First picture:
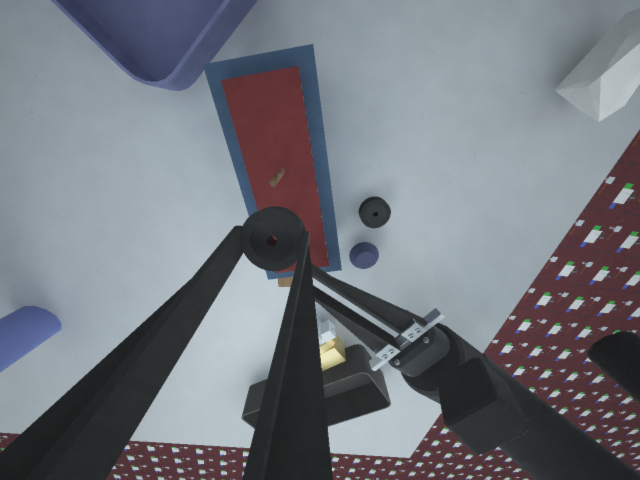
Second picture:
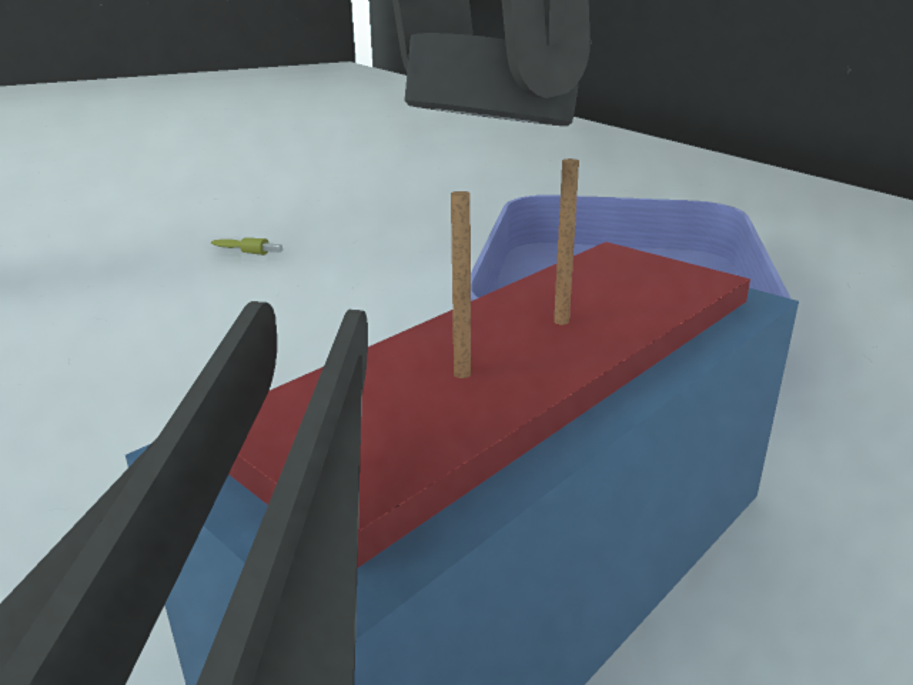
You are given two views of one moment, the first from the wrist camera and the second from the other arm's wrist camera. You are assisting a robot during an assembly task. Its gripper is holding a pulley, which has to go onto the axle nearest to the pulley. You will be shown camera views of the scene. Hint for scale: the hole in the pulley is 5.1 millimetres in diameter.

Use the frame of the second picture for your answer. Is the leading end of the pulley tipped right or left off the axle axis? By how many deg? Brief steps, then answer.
Leading end at (487, 116)
10 mm back along its center line: (495, 59)
If it were straight, that would be at (488, 59)
The difference has a component of 7.4 px right
At about 5.51 px/mm, that's 7.4 / 5.51 = 1.3 mm
Its tail end leans asin(1.3 / 10) = 7° that way, so its leading end points left
So: 7 degrees left

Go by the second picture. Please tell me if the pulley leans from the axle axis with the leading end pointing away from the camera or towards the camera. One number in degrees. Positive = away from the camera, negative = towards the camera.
-11

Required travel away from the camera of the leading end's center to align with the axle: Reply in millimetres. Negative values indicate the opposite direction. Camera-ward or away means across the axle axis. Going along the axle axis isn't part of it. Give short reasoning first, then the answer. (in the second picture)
The second picture: leading end at (487, 116), axle at (460, 193)
The first picture: leading end at (277, 235), axle at (286, 240)
Let g be the gap along the axis, d the offset away from the second picture's camera, and s the offset to the right in the second picture
s ≈ 5.2 mm
In the second picture it looks 14.1 mm out along the axis: 0.96 g + 0.27 d - 0.01 s = 14.1
In the first picture it looks -5.4 mm across the axis (right is positive): -0.92 d + 0.38 s = -5.4
Solving: g = 12.5 mm, d = 8.0 mm
So: -8.0

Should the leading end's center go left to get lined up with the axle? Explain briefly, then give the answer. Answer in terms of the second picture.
Leading end at (487, 116), axle at (460, 193)
Gap along the axis ≈ 12.5 mm
Pushed straight on, it lands at (487, 182)
Its miss has a component of 27.2 px right
Scale that way ≈ 5.27 px/mm
Offset = 27.2 / 5.27 = 5.2 mm
So: yes
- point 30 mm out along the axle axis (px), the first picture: (279, 267)
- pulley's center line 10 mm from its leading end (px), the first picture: (272, 240)
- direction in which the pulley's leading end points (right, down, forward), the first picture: [0.04, -0.24, 0.97]
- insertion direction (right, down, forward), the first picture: [-0.01, -0.45, 0.89]
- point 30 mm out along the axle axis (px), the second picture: (458, 16)
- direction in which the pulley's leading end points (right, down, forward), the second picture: [-0.12, 0.95, 0.28]
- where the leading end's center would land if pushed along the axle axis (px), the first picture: (280, 226)

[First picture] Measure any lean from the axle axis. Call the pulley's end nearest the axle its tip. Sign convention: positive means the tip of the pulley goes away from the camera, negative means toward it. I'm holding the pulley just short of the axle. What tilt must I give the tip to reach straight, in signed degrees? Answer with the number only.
-11

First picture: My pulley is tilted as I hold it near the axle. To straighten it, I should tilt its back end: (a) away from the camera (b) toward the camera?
a
